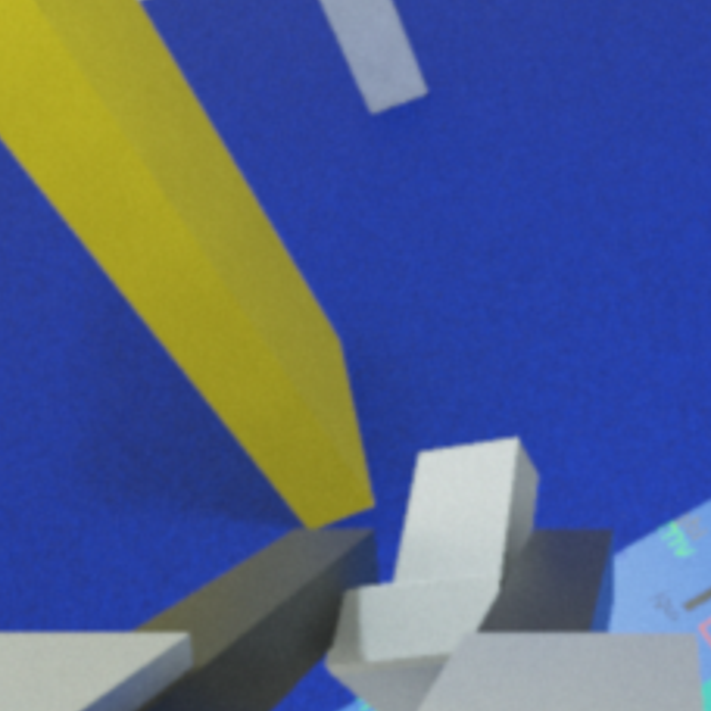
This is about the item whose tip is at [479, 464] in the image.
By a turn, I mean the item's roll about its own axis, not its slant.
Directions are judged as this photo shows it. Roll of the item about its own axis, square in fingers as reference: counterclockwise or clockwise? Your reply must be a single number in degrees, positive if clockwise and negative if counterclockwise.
-13
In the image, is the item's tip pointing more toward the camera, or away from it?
Away
